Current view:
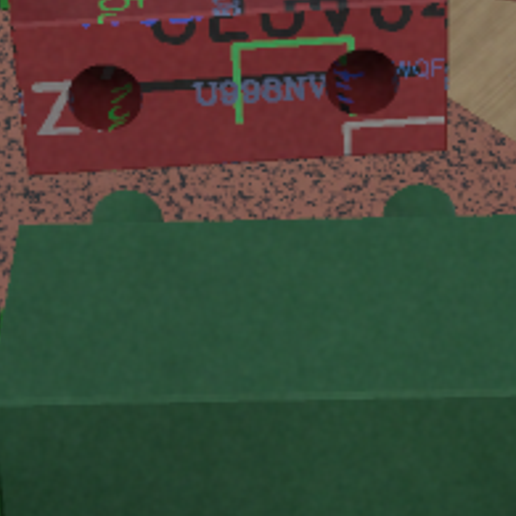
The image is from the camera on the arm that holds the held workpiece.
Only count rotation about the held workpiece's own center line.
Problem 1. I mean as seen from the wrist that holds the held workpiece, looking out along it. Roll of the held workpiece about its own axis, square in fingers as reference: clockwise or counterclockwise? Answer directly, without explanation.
clockwise
